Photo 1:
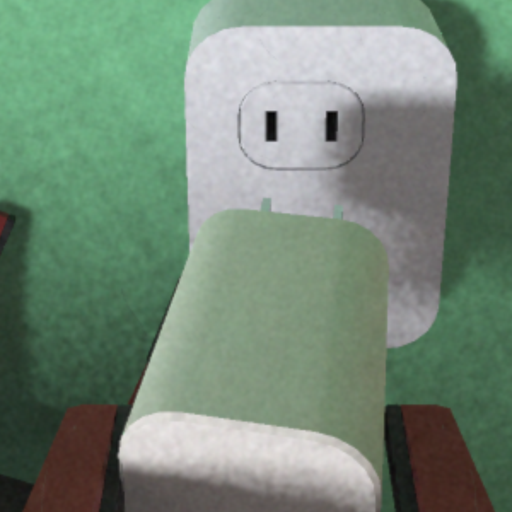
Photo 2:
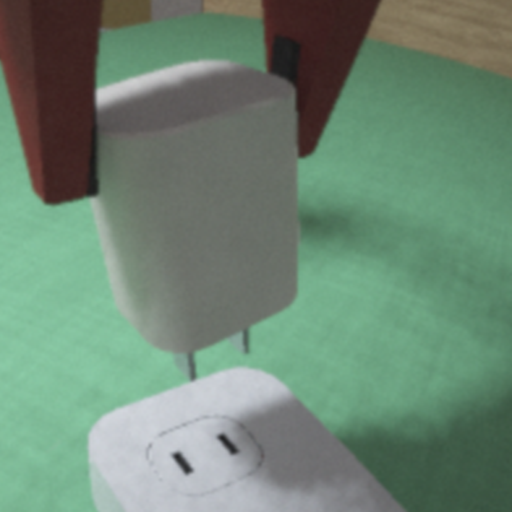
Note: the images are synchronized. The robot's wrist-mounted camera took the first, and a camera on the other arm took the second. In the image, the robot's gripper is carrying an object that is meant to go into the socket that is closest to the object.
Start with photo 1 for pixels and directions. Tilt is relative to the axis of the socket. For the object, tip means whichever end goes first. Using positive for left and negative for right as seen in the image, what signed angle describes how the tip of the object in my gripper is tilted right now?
-9°
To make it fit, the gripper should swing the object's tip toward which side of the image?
Left
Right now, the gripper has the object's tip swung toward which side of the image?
Right
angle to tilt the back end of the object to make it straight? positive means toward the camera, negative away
-2°
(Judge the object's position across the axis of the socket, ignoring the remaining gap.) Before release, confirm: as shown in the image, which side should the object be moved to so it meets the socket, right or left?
Right
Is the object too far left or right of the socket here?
left
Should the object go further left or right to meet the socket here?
right
